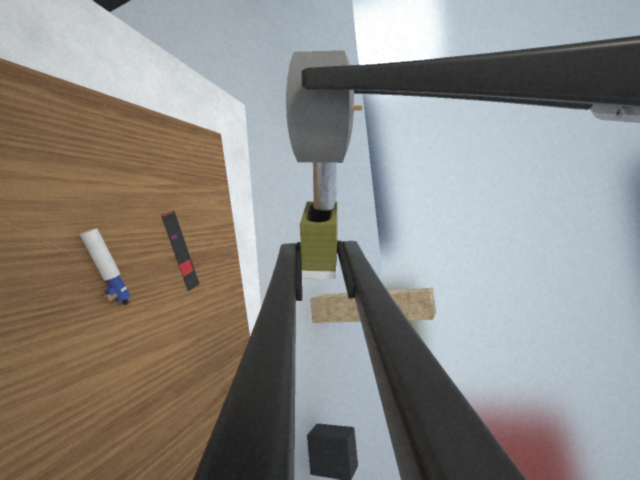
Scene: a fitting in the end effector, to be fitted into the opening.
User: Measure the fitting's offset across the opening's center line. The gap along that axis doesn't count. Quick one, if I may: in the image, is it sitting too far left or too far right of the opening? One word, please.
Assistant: right

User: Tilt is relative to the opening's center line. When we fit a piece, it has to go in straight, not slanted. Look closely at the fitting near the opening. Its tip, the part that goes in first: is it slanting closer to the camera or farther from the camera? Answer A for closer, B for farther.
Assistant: A

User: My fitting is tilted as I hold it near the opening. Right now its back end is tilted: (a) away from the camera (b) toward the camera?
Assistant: a

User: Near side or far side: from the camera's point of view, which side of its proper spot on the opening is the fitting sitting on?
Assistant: Far side

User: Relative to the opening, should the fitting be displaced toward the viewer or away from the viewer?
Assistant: Toward the viewer

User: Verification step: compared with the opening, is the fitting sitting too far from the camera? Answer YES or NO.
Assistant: YES
